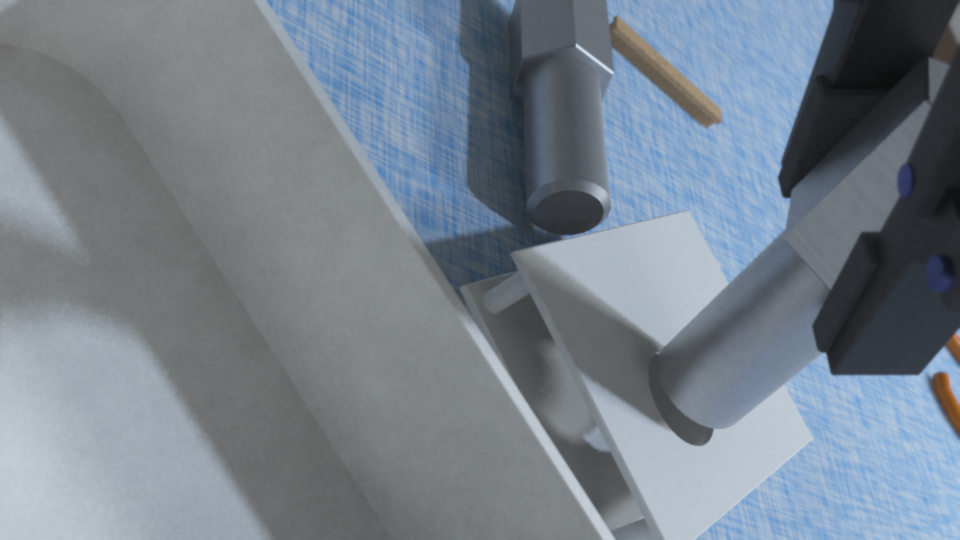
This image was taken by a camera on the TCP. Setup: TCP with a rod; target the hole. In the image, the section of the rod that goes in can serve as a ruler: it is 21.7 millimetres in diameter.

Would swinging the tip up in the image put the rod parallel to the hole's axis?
yes
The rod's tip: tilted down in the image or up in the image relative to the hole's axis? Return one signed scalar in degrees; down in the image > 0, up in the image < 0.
+12
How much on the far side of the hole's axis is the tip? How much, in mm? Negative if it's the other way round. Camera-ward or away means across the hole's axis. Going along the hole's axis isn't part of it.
-0.7
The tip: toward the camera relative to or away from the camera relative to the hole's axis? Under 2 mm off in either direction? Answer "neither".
neither
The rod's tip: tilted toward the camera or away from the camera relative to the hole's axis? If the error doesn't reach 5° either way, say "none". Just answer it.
away
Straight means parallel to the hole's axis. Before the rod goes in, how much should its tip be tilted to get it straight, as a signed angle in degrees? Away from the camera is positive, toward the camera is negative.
-11°
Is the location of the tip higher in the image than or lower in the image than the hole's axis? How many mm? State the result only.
higher, 0.5 mm
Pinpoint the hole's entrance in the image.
[681, 397]
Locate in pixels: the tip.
[695, 388]
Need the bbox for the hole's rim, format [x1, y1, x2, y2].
[648, 351, 714, 445]
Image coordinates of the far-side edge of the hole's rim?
[704, 386]
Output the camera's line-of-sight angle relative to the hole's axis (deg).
60°
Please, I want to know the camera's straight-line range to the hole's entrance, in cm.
21.8 cm
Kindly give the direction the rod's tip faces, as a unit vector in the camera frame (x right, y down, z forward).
[-0.43, 0.60, 0.68]
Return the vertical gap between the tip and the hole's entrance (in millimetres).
4.3 mm
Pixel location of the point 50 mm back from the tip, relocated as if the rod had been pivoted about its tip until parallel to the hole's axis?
[912, 286]
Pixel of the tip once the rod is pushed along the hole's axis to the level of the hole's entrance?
[679, 396]
